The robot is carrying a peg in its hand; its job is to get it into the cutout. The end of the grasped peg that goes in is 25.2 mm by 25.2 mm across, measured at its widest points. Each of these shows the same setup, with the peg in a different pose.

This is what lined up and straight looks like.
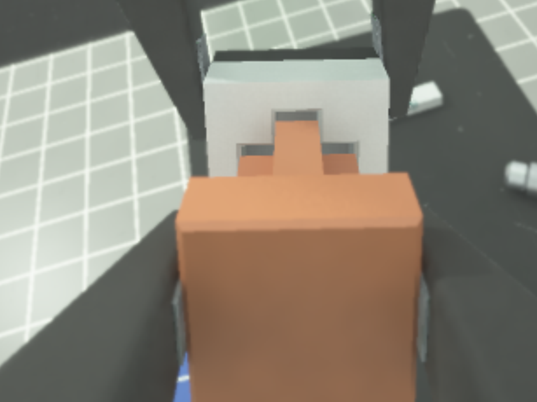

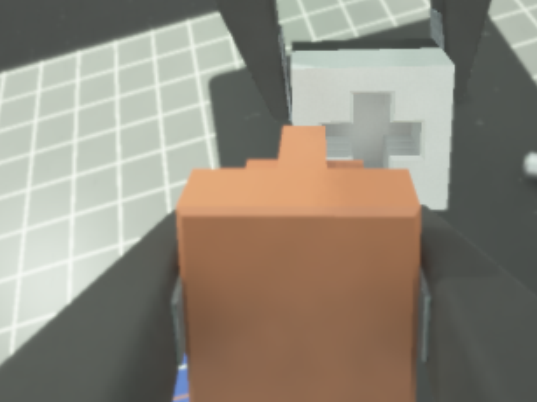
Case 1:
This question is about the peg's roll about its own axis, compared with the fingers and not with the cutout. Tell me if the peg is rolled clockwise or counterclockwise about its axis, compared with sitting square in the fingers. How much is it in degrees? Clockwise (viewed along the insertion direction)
0 degrees

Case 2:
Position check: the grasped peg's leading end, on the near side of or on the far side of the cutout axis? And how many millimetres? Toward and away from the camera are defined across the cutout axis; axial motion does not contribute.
near side, 4.8 mm

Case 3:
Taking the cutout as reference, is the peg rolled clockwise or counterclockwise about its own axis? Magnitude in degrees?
0 degrees

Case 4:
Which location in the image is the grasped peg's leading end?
[305, 179]

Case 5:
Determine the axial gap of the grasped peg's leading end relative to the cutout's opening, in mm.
22.3 mm

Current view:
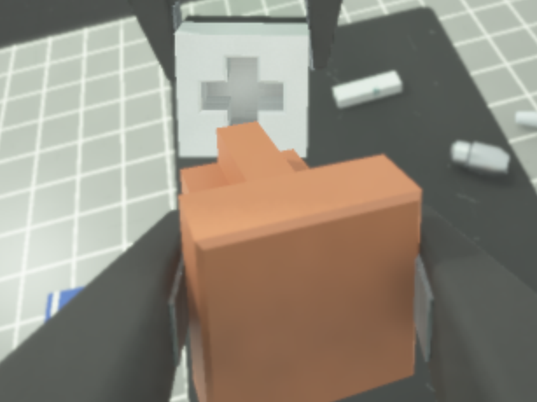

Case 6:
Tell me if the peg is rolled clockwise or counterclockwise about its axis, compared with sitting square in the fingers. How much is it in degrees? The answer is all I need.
0 degrees

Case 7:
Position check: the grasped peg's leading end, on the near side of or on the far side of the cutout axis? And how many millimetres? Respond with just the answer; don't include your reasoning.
near side, 5.0 mm

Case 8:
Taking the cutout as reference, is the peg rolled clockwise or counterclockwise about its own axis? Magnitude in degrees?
counterclockwise, 2 degrees

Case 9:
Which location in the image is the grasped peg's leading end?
[239, 177]

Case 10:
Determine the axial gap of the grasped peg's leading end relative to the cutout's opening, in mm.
57.3 mm

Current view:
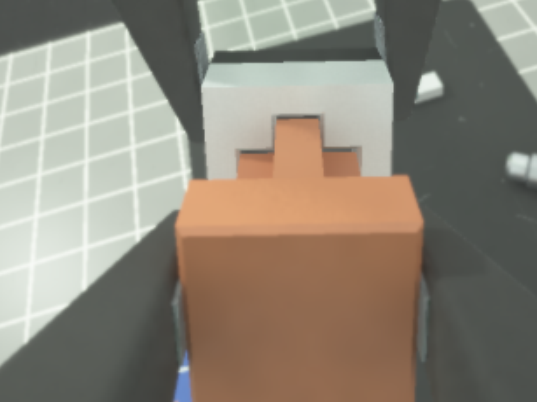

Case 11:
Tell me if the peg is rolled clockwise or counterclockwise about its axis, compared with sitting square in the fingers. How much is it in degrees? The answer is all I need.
0 degrees

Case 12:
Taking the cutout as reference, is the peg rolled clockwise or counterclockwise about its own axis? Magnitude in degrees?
0 degrees

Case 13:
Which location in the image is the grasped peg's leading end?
[298, 171]

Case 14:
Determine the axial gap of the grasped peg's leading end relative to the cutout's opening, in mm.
0.2 mm
